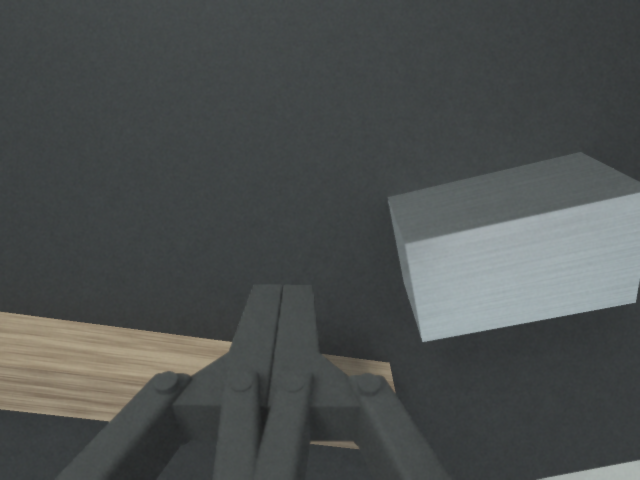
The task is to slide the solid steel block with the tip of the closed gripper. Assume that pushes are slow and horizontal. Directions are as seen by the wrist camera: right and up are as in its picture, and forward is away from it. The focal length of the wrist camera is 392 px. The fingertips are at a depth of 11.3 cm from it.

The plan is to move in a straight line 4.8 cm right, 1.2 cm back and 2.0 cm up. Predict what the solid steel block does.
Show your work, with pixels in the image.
The push goes from (283, 300) to (466, 228).
In the image, it goes mostly right.
The center of mass is at (502, 246). Projected to the push's height, it's at (509, 255).
The push's line passes above the center of mass.
Pushing right, above the center of mass, turns it clockwise.
Answer: It slides, and turns clockwise by about 20° (seen from above).
